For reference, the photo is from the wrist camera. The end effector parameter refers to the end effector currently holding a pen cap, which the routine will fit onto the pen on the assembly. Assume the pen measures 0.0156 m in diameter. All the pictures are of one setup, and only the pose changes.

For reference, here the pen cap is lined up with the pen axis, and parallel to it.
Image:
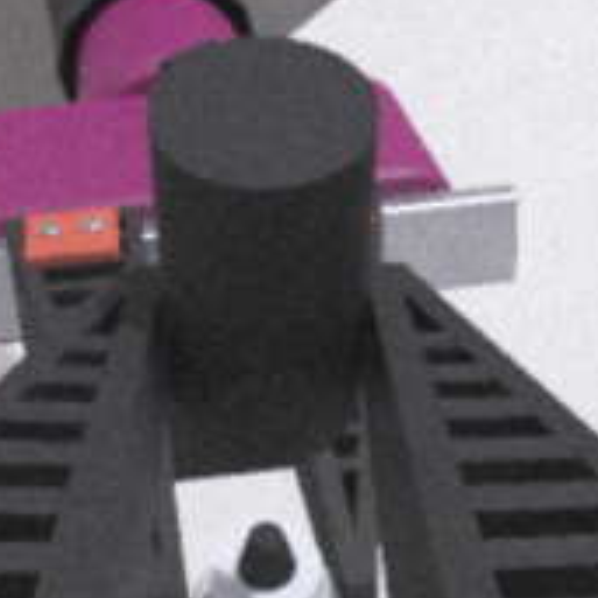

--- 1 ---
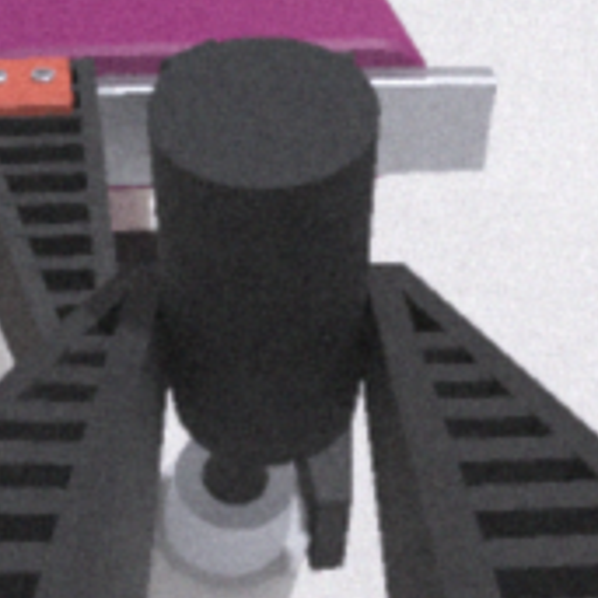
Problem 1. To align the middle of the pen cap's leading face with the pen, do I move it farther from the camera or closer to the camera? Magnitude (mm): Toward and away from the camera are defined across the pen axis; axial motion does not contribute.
Closer, 2.3 mm
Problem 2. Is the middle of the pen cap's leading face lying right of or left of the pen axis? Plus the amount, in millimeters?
Right, 1.5 mm
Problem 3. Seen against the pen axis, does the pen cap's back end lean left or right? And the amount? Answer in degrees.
Left, 7 degrees
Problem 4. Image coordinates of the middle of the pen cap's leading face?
(265, 391)
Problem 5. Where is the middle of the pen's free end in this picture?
(240, 445)
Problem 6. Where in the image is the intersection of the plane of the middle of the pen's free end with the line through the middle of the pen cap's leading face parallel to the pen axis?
(257, 430)
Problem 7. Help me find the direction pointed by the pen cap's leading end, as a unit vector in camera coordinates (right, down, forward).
[0.00, 0.74, 0.68]
